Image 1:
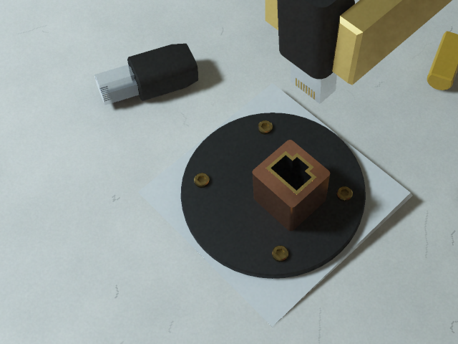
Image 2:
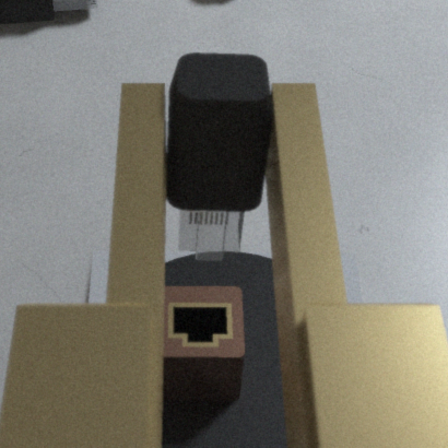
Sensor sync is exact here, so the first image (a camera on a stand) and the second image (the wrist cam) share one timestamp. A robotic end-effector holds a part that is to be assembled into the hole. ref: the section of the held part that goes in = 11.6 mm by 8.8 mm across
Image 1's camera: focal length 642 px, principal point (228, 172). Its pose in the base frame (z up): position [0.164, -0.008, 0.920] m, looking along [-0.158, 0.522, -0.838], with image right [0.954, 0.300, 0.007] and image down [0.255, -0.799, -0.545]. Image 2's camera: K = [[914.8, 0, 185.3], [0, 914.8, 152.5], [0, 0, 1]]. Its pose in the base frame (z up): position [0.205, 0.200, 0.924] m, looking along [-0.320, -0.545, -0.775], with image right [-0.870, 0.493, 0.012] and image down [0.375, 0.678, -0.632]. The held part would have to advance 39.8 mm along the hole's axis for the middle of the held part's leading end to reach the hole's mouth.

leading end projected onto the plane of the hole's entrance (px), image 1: (306, 156)
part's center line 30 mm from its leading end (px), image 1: (315, 13)
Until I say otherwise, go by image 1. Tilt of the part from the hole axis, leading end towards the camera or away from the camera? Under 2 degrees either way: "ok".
ok
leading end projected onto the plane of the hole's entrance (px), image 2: (203, 351)
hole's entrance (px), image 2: (200, 320)
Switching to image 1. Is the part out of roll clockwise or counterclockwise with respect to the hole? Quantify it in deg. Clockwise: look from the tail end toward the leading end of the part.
0 degrees
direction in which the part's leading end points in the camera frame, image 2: [-0.04, 0.71, 0.70]
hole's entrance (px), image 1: (291, 172)
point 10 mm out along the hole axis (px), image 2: (201, 294)
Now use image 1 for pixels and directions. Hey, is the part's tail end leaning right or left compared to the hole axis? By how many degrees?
left, 2 degrees
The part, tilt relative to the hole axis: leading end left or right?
right
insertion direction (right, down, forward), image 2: [-0.01, 0.70, 0.71]
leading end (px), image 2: (208, 239)
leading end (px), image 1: (312, 86)
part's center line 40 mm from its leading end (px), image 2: (222, 78)
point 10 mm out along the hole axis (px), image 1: (291, 157)
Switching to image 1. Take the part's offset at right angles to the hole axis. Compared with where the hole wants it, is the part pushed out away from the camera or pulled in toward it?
Pushed out
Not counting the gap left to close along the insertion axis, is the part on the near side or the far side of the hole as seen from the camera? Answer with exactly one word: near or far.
far
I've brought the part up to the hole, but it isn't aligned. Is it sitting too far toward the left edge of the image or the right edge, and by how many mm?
The right edge, 5 mm
